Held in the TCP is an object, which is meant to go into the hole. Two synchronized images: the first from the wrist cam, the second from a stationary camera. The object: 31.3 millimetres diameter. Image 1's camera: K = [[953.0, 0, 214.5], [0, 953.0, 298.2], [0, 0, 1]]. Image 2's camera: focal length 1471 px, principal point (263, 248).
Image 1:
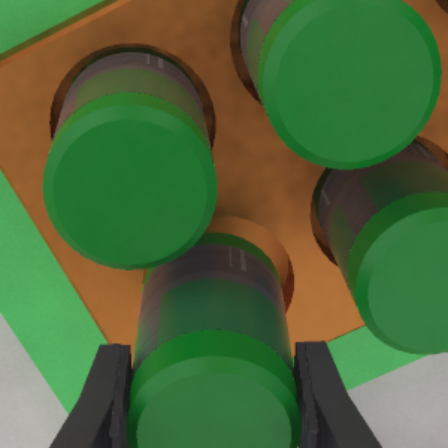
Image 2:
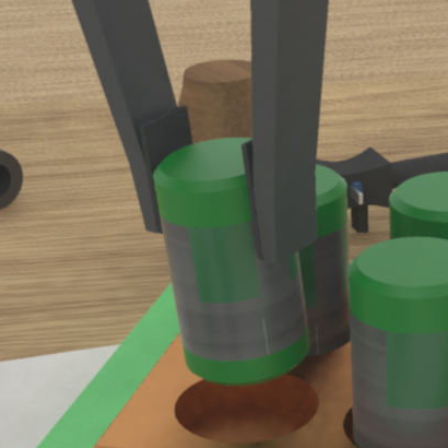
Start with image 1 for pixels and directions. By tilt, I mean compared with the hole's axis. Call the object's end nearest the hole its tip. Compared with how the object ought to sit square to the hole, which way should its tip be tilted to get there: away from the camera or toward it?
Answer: Away from the camera
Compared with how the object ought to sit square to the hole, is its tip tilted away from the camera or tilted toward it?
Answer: Toward it
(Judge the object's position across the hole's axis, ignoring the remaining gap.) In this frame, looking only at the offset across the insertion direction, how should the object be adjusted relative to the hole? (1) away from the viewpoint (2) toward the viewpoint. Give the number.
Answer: 1
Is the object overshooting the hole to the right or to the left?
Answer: left
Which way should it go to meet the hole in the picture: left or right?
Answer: Right
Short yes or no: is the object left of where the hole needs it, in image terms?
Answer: Yes
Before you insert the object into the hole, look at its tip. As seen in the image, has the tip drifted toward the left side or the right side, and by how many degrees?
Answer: The right side, 4 degrees
